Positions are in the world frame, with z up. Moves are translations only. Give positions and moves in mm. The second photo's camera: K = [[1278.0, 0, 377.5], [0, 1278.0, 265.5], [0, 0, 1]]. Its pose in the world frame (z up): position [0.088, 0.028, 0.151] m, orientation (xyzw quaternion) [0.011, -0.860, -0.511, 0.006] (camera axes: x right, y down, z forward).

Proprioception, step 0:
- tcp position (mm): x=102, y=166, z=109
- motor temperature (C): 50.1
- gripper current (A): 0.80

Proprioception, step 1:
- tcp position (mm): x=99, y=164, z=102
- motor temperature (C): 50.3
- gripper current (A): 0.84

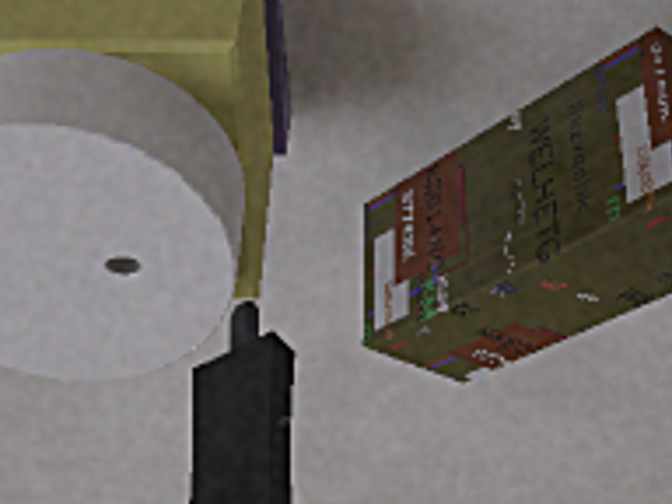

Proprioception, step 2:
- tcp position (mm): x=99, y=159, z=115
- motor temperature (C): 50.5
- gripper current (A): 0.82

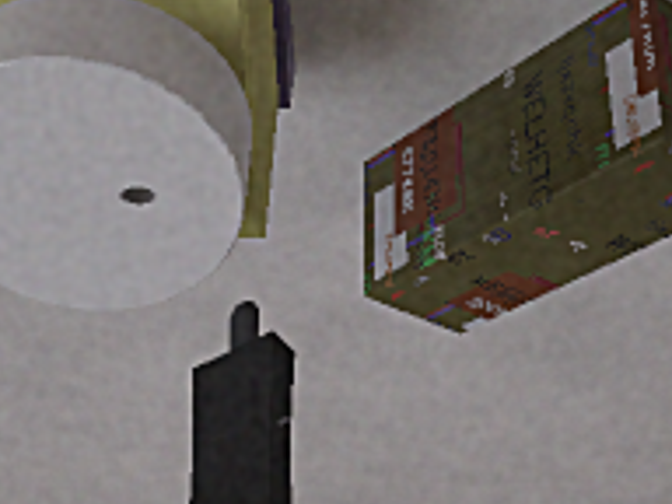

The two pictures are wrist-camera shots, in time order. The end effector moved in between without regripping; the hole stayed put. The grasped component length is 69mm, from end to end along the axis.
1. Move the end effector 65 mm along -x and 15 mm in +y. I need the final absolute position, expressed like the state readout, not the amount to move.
x=34, y=174, z=115
